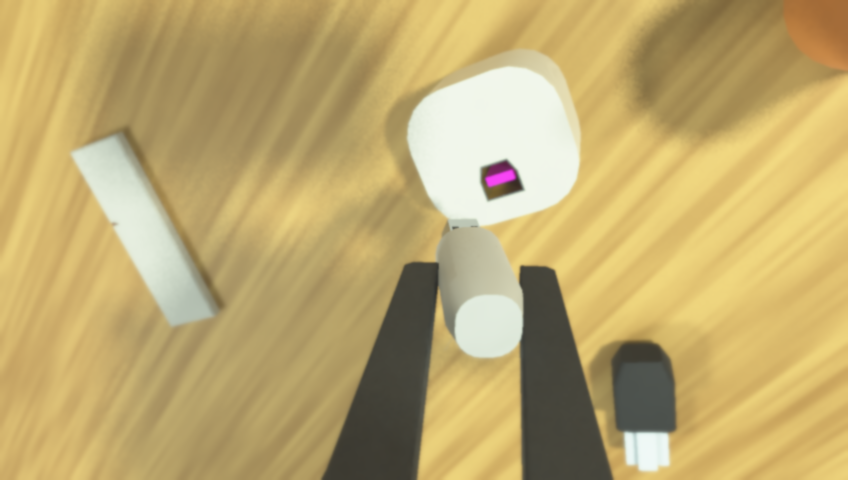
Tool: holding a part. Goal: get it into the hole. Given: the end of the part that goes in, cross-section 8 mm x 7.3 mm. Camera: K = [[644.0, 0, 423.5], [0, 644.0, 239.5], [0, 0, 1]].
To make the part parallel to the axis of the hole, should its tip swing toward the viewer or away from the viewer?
toward

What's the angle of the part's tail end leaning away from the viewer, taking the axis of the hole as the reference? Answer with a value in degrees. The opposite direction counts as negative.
-11

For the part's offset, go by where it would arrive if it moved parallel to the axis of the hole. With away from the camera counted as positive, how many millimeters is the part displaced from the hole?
3.5 mm

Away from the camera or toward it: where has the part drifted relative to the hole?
Away from it

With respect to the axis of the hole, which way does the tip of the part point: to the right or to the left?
left

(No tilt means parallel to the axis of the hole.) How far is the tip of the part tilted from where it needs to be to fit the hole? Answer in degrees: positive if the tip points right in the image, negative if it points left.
-13°

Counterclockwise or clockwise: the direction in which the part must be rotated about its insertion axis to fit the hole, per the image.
counterclockwise

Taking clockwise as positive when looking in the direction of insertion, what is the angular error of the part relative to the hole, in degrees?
22°

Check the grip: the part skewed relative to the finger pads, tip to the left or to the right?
left

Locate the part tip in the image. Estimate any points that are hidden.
[461, 236]

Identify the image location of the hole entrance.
[499, 179]

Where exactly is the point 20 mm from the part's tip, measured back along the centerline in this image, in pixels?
[473, 276]

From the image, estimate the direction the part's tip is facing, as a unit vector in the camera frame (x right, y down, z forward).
[-0.04, -0.34, 0.94]

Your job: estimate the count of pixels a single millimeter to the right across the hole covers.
4.4

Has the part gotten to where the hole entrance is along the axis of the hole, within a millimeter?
no

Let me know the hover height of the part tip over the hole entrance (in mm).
26.5 mm

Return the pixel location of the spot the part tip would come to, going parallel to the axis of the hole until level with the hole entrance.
[481, 188]
